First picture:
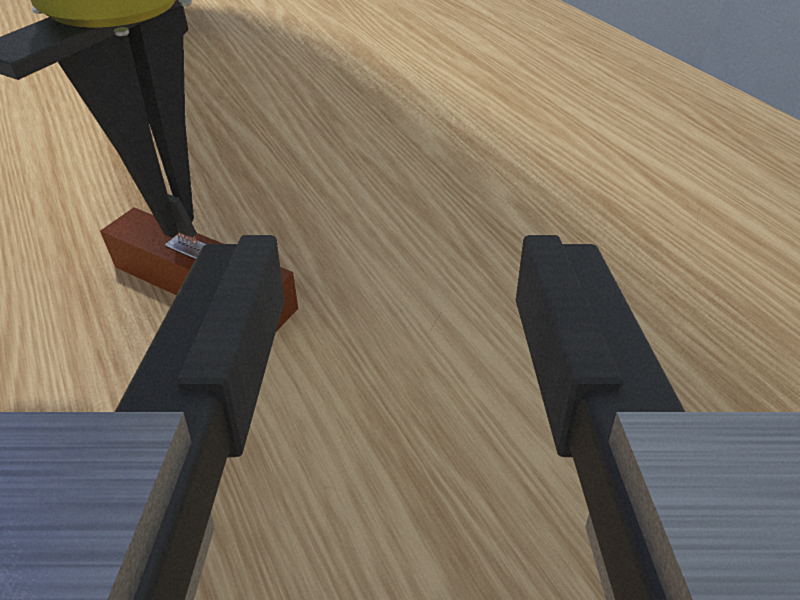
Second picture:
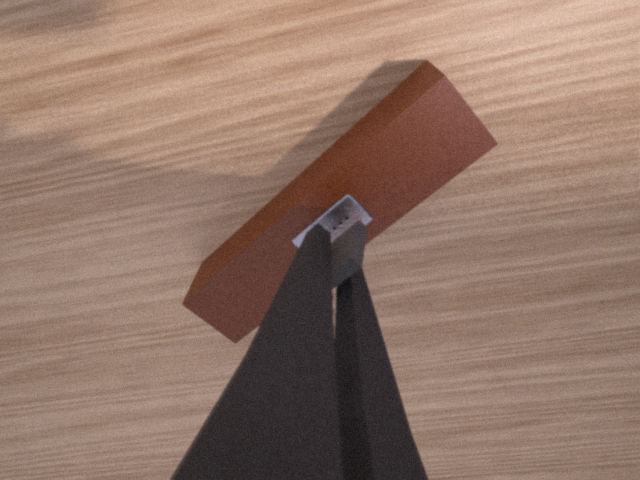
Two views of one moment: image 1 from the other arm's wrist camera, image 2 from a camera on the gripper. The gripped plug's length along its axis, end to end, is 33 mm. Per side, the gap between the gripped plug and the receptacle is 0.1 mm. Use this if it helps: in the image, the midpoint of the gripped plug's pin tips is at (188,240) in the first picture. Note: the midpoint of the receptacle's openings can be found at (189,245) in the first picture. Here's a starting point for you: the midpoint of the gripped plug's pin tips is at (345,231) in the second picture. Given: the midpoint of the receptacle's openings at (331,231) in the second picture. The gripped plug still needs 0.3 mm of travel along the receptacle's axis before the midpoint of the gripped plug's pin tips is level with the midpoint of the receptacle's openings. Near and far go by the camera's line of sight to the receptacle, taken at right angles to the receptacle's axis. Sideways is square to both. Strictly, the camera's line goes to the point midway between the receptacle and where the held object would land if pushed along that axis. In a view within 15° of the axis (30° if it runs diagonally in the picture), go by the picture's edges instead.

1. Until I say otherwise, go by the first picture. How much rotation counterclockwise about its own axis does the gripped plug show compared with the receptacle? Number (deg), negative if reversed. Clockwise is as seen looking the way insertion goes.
1
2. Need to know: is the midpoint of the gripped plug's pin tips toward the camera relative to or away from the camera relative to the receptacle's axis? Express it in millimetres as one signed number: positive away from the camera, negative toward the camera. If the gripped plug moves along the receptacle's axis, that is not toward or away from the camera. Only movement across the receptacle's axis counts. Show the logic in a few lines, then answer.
The first picture: tip at (188,240), receptacle at (189,245)
The second picture: tip at (345,231), receptacle at (331,231)
Let g be the gap along the axis, d the offset away from the first picture's camera, and s the offset to the right in the first picture
s ≈ 0.3 mm
In the first picture it looks 2.8 mm out along the axis: 0.79 g + 0.61 d = 2.8
In the second picture it looks 4.2 mm across the axis (right is positive): 1.0 d + 0.1 s = 4.2
Solving: g = 0.3 mm, d = 4.2 mm
Answer: 4.2
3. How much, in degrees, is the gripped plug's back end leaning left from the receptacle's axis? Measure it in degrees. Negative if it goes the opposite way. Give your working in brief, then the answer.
Tip at (188,240)
20 mm back along its center line: (174,214)
If it were straight, that would be at (179,210)
The difference has a component of 6.1 px left
At about 2.04 px/mm, that's 6.1 / 2.04 = 3.0 mm
Its back end leans asin(3.0 / 20) = 9° that way, so its tip points right
Answer: 9
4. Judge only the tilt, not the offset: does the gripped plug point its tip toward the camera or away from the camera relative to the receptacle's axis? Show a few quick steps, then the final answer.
If it were straight, the gripped plug would be seen about 53° from end-on
It's seen about 47° from end-on
Its back end leans 53 - 47 = 6° toward the camera, so its tip points away from the camera
Answer: Away
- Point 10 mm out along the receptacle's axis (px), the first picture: (184,230)
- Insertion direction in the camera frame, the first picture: [-0.01, 0.71, 0.71]
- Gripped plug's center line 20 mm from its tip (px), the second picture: (338,258)
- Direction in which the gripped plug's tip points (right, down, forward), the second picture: [0.15, -0.37, 0.92]
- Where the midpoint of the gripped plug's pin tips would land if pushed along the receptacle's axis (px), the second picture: (345,231)
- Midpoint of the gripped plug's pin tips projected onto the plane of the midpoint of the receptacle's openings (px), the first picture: (188,240)
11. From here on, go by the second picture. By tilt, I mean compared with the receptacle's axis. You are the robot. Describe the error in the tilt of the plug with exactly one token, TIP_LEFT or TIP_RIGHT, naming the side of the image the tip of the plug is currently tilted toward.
TIP_RIGHT
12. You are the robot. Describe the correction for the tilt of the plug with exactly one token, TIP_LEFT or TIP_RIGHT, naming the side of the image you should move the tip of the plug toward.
TIP_LEFT
